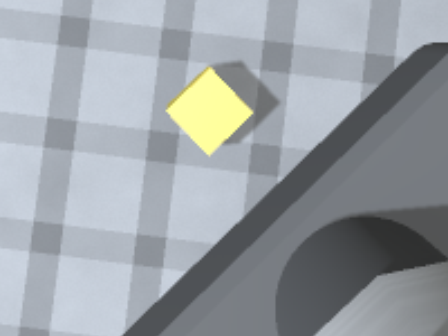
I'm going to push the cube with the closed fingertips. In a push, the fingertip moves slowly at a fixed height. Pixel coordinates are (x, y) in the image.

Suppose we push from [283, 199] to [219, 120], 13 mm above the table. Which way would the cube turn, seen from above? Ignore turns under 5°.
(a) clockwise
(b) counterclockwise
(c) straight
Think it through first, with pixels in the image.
In the image, it goes mostly up.
The center of mass is at [208, 108].
The push's line passes through the center of mass.
Pushing up, through the center of mass, slides it with almost no turn.
Answer: c
